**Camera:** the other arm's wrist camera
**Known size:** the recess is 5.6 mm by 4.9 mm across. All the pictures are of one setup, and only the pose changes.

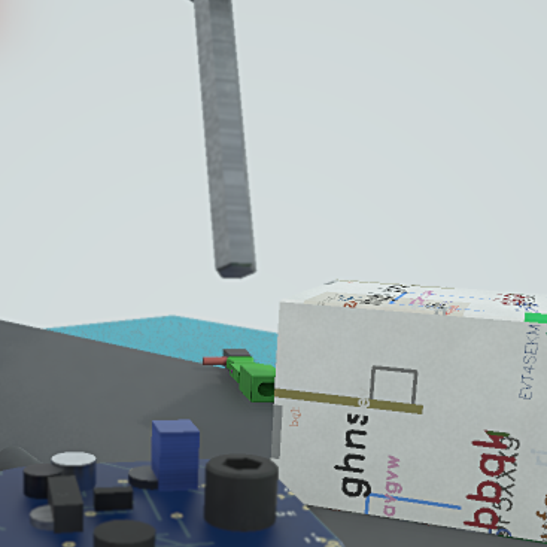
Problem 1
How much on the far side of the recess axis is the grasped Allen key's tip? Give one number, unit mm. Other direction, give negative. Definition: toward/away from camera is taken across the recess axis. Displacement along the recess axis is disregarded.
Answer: -0.5
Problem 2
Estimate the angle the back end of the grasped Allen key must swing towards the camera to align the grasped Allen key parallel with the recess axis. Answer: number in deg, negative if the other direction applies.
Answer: 27
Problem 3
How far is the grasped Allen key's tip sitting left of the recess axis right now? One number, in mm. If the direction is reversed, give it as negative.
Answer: 1.8
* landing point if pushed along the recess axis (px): [227, 464]

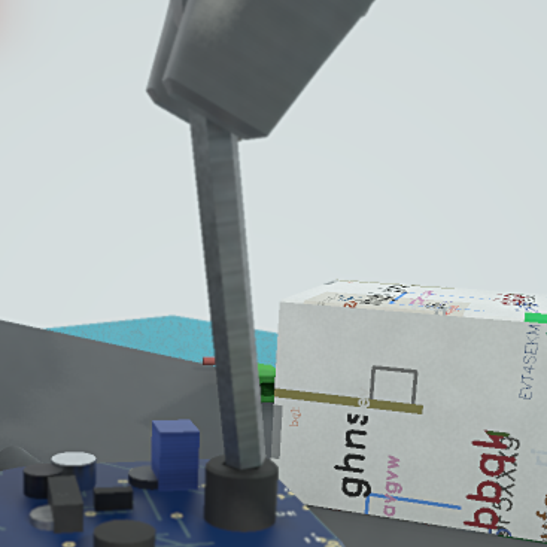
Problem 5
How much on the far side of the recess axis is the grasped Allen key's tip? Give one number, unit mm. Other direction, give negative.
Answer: -1.2
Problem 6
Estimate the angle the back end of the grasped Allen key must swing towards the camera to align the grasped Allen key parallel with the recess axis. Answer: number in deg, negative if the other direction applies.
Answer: -7
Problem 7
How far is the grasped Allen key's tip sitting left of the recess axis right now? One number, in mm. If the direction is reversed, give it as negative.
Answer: -0.5
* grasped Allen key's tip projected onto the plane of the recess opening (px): [245, 466]

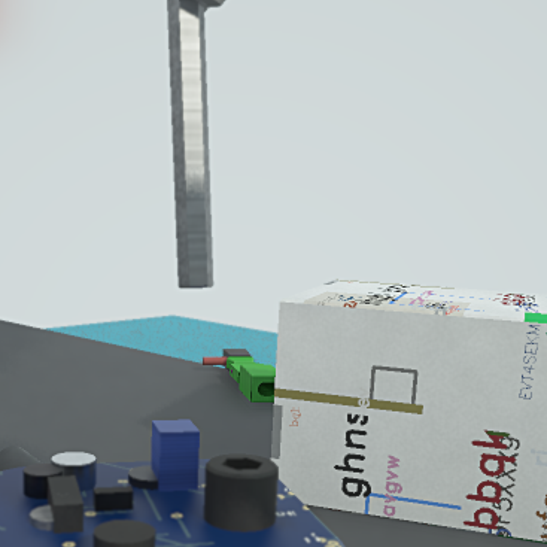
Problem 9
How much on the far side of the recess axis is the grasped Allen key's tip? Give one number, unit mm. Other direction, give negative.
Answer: 21.7
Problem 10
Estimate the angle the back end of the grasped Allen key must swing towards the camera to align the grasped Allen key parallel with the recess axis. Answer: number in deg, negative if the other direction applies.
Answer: 6
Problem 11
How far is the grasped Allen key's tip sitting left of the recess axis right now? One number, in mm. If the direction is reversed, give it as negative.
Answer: 7.3
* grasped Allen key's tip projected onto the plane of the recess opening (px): [191, 419]

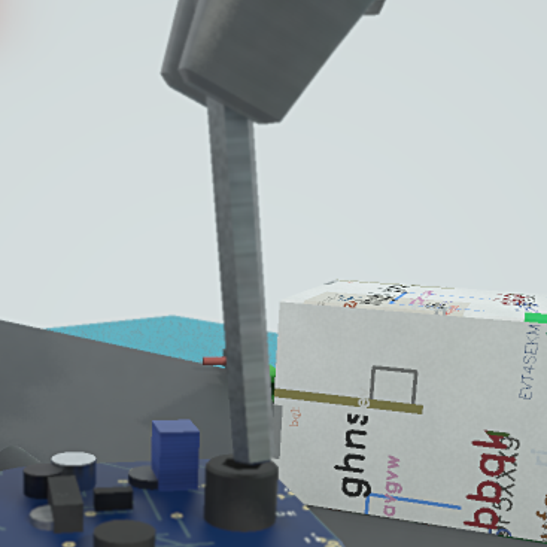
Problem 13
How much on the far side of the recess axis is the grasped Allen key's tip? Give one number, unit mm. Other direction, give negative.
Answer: -4.6
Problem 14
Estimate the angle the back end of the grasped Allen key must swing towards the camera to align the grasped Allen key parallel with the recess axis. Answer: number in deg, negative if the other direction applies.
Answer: 1
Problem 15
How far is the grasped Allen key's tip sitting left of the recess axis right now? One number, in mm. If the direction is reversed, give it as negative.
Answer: -1.6
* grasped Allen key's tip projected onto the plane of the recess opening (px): [253, 475]
